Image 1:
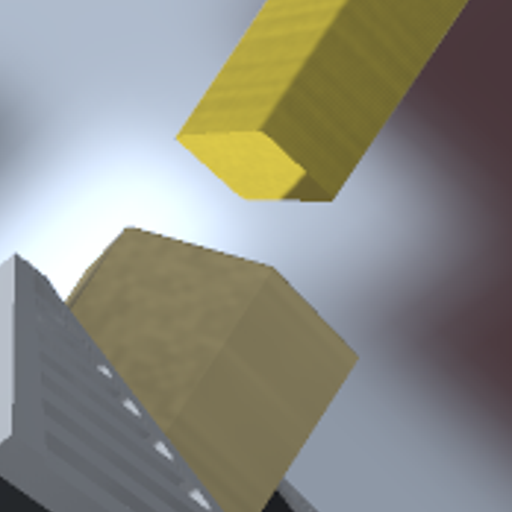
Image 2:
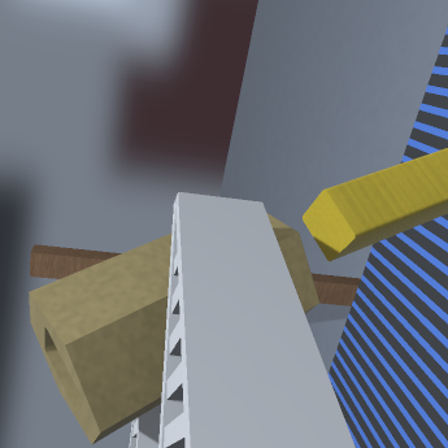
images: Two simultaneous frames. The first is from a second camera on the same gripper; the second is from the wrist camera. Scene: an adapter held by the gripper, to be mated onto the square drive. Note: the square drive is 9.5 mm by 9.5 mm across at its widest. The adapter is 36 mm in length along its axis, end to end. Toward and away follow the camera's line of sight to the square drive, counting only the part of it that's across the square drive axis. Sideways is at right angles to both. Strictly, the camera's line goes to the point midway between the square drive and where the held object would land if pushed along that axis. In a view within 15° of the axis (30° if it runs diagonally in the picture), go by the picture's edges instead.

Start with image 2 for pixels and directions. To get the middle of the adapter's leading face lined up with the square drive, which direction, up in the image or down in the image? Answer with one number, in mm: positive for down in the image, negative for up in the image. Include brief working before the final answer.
Leading end at (269,265), square drive at (326,226)
Gap along the axis ≈ 11.4 mm
Pushed straight on, it lands at (324,244)
Its miss has a component of 15.7 px down in the image
Scale that way ≈ 5.96 px/mm
Offset = 15.7 / 5.96 = 2.6 mm
Answer: -2.6
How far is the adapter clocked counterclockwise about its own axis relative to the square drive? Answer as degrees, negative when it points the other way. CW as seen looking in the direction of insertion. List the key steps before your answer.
Across its leading end, its midline runs from (237,218) to (303,315)
Matched to the square drive, that would run from (237,219) to (304,315)
So it's rolled about 0°
Answer: 0
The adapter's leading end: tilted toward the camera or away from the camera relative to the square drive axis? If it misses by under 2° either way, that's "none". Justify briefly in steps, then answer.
Leading end at (269,265)
30 mm back along its center line: (102,350)
If it were straight, that would be at (92,334)
The difference has a component of 2.8 px toward the camera
At about 1.0 px/mm, that's 2.8 / 1.0 = 2.8 mm
Its tail end leans asin(2.8 / 30) = 5° that way, so its leading end points away from the camera
Answer: away
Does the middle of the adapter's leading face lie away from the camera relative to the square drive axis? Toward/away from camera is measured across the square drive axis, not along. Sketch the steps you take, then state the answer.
Image 2: leading end at (269,265), square drive at (326,226)
Image 1: leading end at (213,307), square drive at (251,167)
Let g be the gap along the axis, d the offset away from image 2's camera, and s the offset downward in image 2
s ≈ 2.6 mm
In image 2 it looks 10.5 mm out along the axis: 0.8 g + 0.6 d - 0.01 s = 10.5
In image 1 it looks 3.5 mm across the axis (right is positive): 0.59 d + 0.81 s = 3.5
Solving: g = 11.4 mm, d = 2.4 mm
Answer: yes
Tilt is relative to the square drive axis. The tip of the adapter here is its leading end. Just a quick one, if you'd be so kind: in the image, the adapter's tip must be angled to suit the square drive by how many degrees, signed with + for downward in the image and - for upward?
+5°
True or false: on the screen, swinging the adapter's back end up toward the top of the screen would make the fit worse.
False
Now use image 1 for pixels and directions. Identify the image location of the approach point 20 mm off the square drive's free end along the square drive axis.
(113,373)
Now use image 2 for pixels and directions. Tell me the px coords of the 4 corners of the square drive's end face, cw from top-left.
(324,187), (356,236), (329,262), (301,217)
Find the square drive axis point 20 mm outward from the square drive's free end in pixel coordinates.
(223,265)
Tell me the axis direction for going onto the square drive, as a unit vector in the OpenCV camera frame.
[0.88, -0.31, 0.37]
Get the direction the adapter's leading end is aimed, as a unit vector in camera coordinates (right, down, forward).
[0.81, -0.37, 0.46]
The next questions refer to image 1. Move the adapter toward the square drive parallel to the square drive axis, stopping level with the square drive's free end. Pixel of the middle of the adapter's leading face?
(293,188)
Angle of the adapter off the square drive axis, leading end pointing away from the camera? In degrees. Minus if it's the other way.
7
